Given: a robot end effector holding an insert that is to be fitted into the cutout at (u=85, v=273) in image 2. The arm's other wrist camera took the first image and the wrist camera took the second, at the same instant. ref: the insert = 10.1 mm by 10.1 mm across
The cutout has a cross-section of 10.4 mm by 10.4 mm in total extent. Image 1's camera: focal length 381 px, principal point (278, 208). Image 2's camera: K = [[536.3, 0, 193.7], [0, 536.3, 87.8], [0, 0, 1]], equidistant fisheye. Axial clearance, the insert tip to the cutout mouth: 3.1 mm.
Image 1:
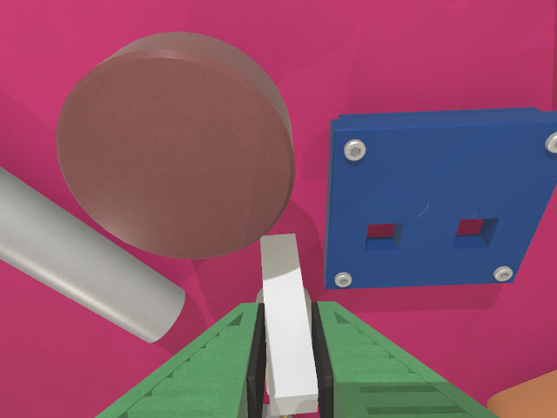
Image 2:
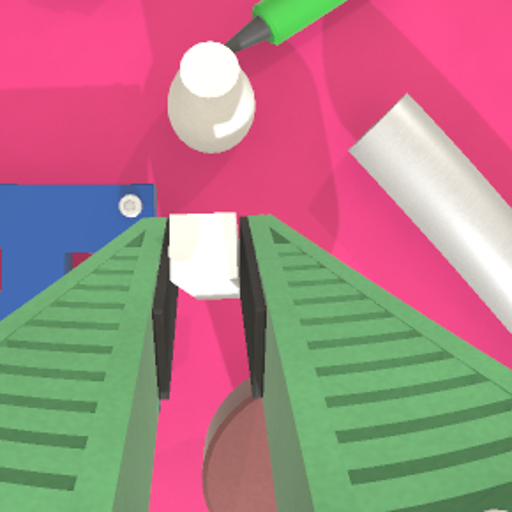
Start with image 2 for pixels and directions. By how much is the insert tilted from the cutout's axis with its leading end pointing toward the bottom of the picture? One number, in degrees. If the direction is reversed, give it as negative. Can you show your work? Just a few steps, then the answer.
Leading end at (219, 277)
30 mm back along its center line: (209, 259)
If it were straight, that would be at (219, 284)
The difference has a component of 24.6 px toward the top of the picture
At about 5.63 px/mm, that's 24.6 / 5.63 = 4.4 mm
Its tail end leans asin(4.4 / 30) = 8° that way, so its leading end points toward the bottom of the picture
So: 8
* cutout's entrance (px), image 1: (383, 237)
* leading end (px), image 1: (278, 246)
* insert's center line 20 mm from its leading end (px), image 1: (284, 304)
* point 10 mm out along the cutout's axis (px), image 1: (392, 260)
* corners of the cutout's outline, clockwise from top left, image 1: (368, 224), (403, 223), (398, 250), (364, 251)
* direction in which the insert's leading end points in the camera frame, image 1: [-0.08, -0.68, 0.73]
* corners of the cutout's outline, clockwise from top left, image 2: (64, 252), (106, 253), (106, 295), (64, 294)
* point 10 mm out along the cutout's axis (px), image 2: (74, 275)
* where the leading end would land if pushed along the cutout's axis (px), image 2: (219, 276)
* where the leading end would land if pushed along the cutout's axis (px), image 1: (277, 239)
